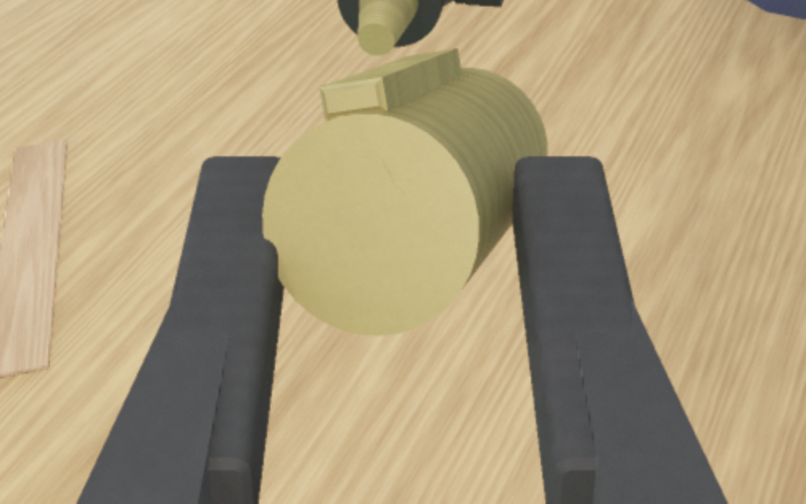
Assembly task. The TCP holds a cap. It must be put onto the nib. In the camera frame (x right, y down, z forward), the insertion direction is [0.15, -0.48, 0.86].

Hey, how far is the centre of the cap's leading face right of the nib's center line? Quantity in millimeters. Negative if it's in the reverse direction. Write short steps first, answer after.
Leading end at (467, 148), nib at (376, 39)
Gap along the axis ≈ 16.8 mm
Pushed straight on, it lands at (483, 62)
Its miss has a component of 109.9 px right
Scale that way ≈ 9.0 px/mm
Offset = 109.9 / 9.0 = 12.2 mm
Answer: 12.2

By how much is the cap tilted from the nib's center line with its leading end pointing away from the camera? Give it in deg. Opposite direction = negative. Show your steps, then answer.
Leading end at (467, 148)
30 mm back along its center line: (395, 204)
If it were straight, that would be at (426, 358)
The difference has a component of 114.7 px closer to the camera
At about 9.64 px/mm, that's 114.7 / 9.64 = 11.9 mm
Its rear end leans asin(11.9 / 30) = 23° that way, so its leading end points farther from the camera
Answer: 23

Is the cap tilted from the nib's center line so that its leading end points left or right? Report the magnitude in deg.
11 degrees right

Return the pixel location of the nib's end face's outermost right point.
(394, 44)

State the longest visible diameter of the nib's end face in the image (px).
37

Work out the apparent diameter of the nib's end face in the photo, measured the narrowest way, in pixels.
31

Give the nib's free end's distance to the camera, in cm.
15.0 cm

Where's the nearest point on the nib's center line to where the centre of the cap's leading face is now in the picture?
(348, 122)
